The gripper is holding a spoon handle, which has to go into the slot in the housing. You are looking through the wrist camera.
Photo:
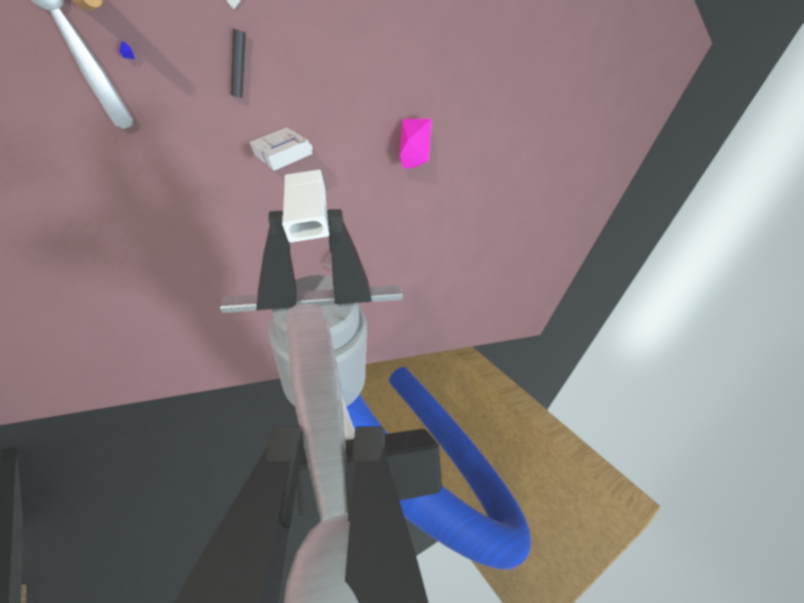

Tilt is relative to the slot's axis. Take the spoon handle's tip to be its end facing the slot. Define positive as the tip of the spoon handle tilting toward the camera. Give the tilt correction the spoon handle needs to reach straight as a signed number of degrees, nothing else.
9
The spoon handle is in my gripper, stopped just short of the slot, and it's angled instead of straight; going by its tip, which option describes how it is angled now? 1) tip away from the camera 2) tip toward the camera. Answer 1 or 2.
1
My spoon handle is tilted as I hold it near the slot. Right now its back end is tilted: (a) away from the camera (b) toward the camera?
b
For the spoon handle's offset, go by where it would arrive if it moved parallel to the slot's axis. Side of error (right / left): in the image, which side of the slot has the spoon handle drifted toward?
Left
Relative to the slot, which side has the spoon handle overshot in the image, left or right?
Left
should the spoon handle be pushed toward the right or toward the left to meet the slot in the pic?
toward the right
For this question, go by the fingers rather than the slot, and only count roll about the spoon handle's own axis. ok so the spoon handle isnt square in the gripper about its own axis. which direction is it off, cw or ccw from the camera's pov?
cw
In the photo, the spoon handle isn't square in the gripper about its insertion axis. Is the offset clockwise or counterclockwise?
Clockwise
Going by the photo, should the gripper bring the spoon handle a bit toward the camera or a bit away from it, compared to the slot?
A bit away from the camera, 3.5 mm.
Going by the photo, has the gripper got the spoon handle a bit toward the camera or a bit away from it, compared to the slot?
A bit toward the camera, 3.5 mm.
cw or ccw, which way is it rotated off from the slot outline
cw
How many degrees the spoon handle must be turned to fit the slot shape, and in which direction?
14° counterclockwise
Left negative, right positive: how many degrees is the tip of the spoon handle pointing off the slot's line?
-4°
